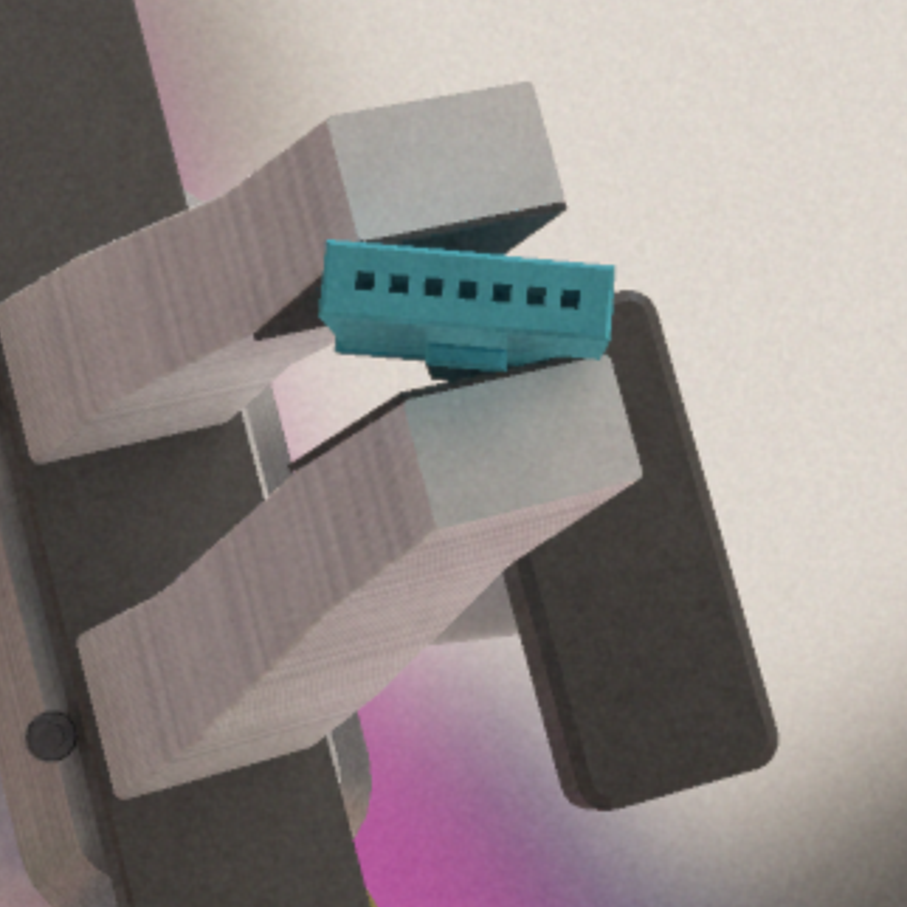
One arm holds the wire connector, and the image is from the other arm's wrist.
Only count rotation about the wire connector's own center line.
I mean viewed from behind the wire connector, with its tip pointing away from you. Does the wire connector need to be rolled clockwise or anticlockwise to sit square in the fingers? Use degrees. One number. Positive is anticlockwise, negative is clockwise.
-20
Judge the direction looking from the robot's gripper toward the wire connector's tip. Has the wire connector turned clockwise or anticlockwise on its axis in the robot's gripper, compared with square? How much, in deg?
anticlockwise, 20°
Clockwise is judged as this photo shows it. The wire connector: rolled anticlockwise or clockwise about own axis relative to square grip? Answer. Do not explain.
clockwise
